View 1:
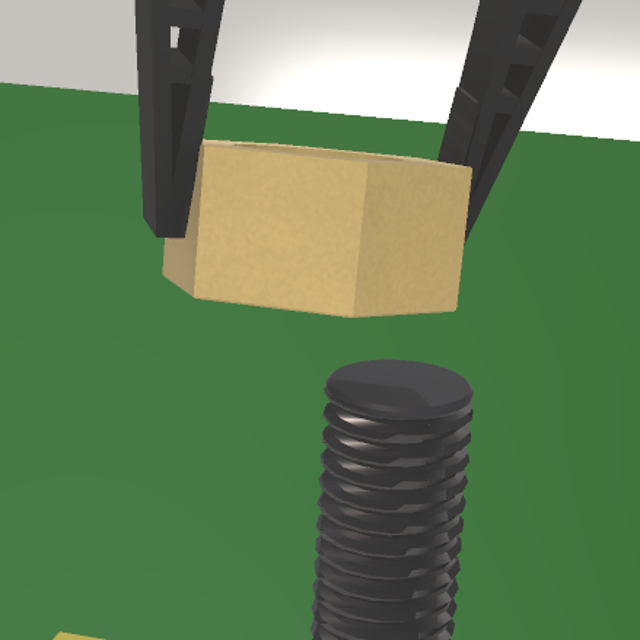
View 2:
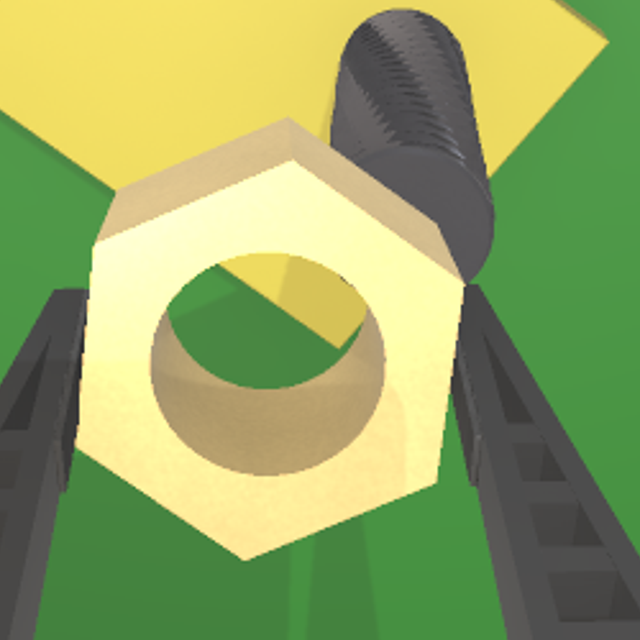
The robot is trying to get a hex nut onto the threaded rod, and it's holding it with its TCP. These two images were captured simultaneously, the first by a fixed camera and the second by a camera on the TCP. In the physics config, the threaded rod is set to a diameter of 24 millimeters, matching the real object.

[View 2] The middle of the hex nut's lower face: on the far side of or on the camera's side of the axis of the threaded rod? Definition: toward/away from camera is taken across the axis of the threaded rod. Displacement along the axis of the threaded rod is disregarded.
Far side
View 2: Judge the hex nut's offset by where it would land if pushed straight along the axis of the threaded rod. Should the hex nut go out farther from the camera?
No
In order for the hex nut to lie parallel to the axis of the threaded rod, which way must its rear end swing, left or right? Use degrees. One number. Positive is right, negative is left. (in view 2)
-5
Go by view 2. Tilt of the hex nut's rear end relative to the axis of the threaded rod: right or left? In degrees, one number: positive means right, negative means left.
5
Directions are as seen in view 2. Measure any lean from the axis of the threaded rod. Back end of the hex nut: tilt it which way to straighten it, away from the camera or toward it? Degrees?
Away from the camera, 8°
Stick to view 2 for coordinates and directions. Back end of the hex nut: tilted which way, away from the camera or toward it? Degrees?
Toward the camera, 8°
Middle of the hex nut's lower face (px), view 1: (306, 293)
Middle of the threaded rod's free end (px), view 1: (399, 382)
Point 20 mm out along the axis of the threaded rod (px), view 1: (408, 257)
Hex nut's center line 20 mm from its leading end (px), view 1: (318, 155)
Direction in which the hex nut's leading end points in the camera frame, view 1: [-0.09, 0.97, 0.23]
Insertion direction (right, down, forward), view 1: [-0.04, 0.92, 0.38]
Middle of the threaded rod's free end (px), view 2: (406, 230)
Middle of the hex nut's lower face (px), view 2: (267, 293)
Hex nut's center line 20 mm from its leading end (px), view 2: (267, 364)
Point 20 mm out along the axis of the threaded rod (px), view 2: (409, 305)
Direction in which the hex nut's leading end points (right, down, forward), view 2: [-0.01, -0.14, 0.99]
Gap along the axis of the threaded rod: 16 mm
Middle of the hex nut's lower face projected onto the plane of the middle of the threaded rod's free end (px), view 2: (278, 235)
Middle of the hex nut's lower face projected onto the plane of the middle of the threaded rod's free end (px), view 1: (301, 395)
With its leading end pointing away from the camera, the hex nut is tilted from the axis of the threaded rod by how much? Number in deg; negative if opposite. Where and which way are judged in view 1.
-9
